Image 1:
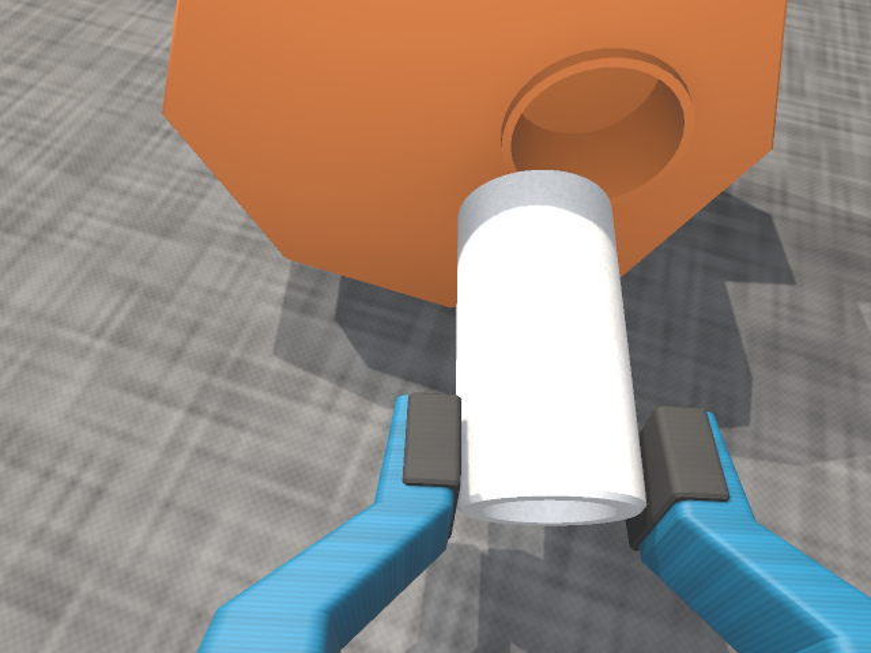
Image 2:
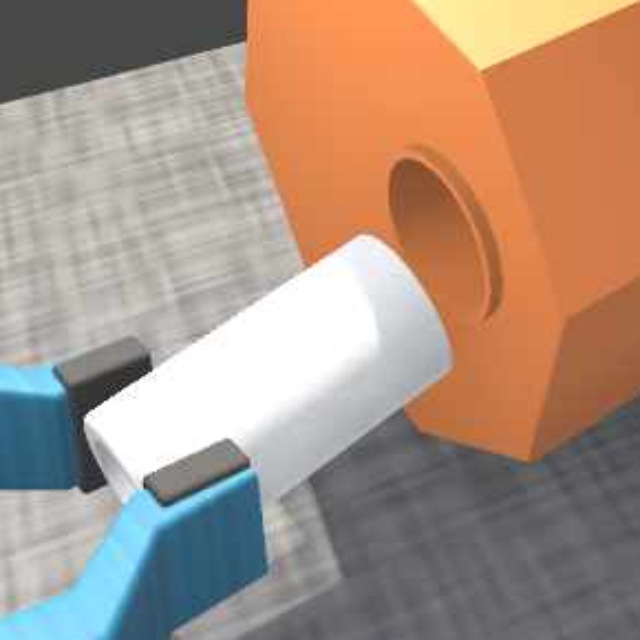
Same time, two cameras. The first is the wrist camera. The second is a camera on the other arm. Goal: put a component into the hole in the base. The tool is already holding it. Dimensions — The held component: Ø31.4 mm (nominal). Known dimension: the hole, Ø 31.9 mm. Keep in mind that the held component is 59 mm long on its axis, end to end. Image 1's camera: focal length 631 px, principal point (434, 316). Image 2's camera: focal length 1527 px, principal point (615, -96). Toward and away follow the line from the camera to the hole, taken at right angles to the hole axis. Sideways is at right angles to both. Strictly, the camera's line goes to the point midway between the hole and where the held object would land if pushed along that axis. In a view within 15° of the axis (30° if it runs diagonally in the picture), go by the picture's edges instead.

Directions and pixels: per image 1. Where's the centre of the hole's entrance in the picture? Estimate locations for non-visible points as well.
(595, 142)
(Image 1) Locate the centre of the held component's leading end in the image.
(533, 218)
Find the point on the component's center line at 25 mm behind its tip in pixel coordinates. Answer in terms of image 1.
(539, 327)
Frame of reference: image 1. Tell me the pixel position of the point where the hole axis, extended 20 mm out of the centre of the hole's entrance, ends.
(608, 220)
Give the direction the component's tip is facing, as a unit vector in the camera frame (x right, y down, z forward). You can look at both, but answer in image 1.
[0.03, -0.90, 0.44]
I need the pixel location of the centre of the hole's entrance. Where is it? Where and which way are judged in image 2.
(434, 237)
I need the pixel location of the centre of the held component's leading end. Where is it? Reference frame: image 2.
(401, 304)
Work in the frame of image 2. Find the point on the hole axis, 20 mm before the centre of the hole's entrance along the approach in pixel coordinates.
(342, 284)
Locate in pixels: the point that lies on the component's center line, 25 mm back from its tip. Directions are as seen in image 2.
(293, 380)
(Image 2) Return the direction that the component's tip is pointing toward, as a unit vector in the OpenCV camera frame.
[0.73, -0.42, 0.53]
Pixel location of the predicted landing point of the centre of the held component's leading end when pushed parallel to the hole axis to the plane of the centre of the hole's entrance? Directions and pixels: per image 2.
(420, 294)
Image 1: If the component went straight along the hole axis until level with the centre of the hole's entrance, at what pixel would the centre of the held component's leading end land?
(532, 203)
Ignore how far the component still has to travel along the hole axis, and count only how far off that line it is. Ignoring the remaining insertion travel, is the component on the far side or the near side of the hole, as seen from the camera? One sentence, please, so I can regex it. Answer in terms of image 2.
It is on the far side.
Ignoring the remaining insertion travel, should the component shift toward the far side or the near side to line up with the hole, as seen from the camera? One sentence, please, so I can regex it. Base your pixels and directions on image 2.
It should shift toward the near side.
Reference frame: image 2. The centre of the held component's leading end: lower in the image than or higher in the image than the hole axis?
Lower
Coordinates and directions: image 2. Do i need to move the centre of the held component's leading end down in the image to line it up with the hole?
No
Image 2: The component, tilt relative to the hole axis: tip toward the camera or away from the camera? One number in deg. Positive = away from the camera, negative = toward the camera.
-4
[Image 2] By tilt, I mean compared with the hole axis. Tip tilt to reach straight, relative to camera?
4° away from the camera.
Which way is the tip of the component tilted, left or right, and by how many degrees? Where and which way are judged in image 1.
Right, 2 degrees
